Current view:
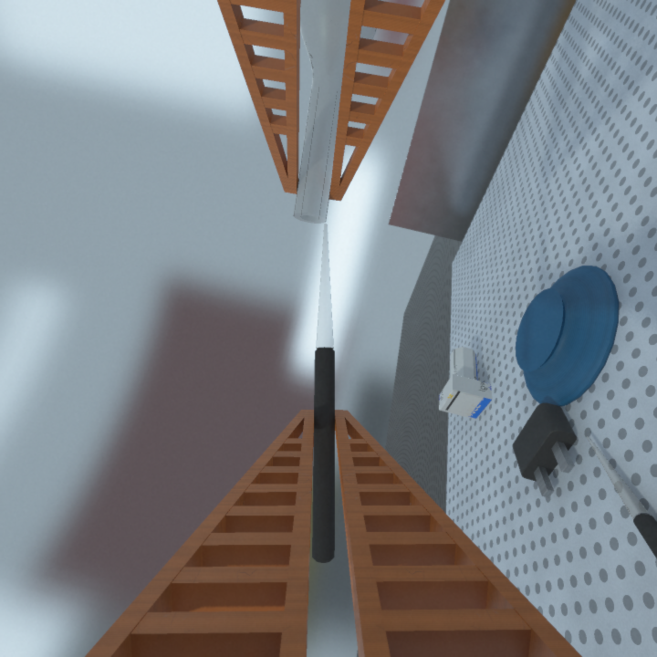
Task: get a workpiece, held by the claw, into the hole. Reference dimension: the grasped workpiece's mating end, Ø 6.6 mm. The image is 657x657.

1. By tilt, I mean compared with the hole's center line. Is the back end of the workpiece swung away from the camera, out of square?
No
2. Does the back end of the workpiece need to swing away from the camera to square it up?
Yes
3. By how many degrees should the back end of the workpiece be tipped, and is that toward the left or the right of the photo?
6.8°, toward the left.
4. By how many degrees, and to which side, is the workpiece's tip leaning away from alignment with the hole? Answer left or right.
6.8 degrees, left
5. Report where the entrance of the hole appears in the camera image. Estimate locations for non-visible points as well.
(309, 218)
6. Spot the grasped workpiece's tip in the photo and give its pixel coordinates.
(325, 224)
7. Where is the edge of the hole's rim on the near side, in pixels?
(310, 215)
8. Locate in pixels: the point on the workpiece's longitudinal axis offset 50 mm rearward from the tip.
(324, 350)
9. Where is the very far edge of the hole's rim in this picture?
(309, 220)
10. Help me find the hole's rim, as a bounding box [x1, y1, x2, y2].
[300, 215, 318, 221]
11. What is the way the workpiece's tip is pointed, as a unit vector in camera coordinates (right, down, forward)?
[0.01, -0.98, 0.21]
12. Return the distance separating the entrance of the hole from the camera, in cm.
15.0 cm
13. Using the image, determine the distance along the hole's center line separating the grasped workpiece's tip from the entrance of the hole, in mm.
0.3 mm
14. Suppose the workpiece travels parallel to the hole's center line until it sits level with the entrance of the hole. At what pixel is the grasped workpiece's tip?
(325, 223)
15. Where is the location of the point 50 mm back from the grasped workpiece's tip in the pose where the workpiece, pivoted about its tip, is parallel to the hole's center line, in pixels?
(307, 350)
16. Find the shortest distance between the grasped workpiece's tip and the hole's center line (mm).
7.4 mm
